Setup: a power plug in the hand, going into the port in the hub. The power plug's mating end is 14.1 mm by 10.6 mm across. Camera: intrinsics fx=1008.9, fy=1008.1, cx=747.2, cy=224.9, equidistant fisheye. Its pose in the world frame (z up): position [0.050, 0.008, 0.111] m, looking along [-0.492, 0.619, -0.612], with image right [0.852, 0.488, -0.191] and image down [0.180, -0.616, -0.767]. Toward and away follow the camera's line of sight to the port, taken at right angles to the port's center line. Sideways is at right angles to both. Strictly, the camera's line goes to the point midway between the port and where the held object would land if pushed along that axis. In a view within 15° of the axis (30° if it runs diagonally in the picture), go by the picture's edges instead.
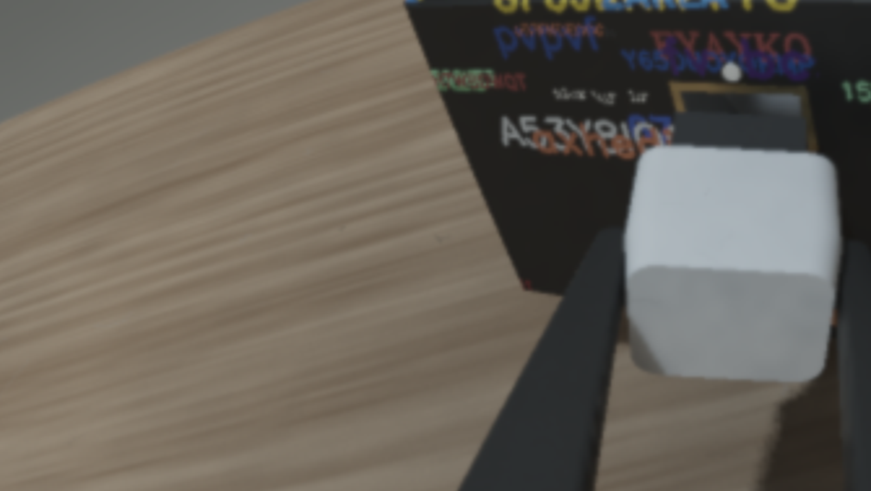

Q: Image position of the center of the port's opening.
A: (747, 133)
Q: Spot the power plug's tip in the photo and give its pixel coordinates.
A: (738, 152)
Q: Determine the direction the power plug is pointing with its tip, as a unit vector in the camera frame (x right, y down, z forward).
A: [0.03, -0.65, 0.76]
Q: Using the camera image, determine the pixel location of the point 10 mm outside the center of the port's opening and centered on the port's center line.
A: (713, 186)
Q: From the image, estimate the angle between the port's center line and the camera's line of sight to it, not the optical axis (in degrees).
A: 43
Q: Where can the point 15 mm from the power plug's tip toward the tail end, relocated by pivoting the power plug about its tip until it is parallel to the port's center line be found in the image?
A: (683, 238)
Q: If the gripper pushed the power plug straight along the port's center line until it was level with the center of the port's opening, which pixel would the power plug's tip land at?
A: (753, 129)
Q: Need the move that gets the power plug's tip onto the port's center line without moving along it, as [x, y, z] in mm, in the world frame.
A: [-0.9, -0.1, -0.7]
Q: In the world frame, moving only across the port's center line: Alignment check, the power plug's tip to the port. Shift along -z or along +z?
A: -z
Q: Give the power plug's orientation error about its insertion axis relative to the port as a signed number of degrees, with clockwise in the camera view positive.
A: 14°
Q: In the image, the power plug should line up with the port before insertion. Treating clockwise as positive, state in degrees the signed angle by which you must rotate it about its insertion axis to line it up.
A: -14°
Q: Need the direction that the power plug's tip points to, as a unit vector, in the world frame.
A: [-0.47, 0.88, 0.02]
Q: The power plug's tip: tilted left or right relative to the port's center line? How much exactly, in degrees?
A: 17° left
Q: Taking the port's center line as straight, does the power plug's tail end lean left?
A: no
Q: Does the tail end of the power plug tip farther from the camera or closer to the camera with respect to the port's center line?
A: closer
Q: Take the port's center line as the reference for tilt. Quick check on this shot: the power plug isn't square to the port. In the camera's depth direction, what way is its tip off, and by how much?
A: Away from the camera, 12°
